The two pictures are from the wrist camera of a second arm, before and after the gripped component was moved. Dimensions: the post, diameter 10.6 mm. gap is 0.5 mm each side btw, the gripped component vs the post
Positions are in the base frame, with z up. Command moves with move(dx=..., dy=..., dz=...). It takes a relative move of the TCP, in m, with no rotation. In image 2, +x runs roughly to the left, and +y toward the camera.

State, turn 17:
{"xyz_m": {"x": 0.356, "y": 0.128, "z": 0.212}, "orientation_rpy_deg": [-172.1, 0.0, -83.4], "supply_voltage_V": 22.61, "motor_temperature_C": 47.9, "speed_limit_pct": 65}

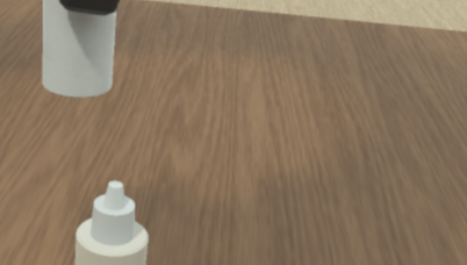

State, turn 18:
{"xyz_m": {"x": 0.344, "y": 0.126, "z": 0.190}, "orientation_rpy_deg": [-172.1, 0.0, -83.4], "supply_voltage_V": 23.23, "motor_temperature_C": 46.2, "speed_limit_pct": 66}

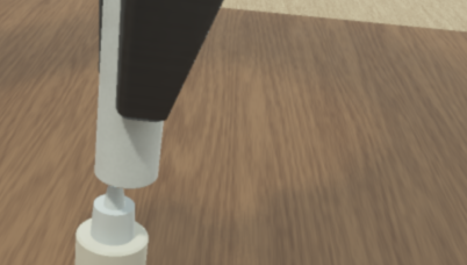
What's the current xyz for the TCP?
{"x": 0.344, "y": 0.126, "z": 0.190}
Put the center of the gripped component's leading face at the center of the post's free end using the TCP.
move(dx=0.002, dy=-0.003, dz=-0.004)
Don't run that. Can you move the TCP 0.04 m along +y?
move(dx=0.000, dy=0.040, dz=0.000)
